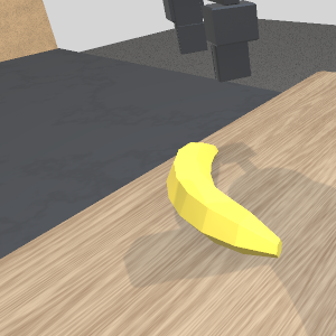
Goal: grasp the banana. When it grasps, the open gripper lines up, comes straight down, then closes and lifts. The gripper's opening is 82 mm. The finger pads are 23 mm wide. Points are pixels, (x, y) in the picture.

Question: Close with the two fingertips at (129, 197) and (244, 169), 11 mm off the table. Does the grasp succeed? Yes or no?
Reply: Yes
